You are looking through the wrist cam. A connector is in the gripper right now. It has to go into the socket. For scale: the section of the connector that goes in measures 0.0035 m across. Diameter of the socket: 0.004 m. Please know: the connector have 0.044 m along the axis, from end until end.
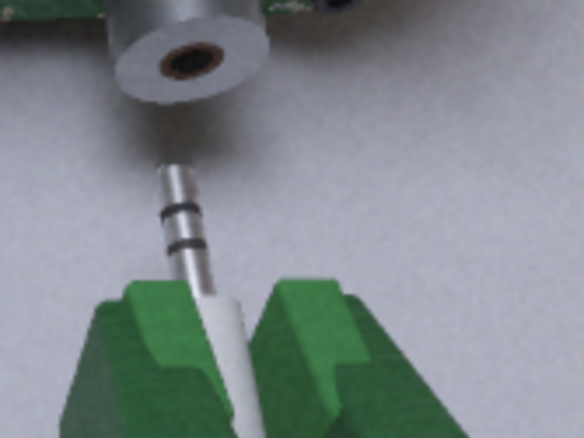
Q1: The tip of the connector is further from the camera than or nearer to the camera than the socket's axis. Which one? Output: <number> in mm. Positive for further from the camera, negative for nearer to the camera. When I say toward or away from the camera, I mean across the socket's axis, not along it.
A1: -1.3

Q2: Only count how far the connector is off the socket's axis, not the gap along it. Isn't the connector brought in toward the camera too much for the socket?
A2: Yes
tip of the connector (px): (172, 169)
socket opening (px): (191, 61)
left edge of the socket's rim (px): (169, 66)
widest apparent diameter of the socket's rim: 45 px
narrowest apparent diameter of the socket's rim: 23 px
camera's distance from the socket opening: 14.6 cm
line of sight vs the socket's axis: 58°
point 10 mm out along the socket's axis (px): (210, 155)
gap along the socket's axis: 11.3 mm
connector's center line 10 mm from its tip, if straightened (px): (191, 269)
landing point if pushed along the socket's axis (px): (152, 62)
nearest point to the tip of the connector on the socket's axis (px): (212, 167)
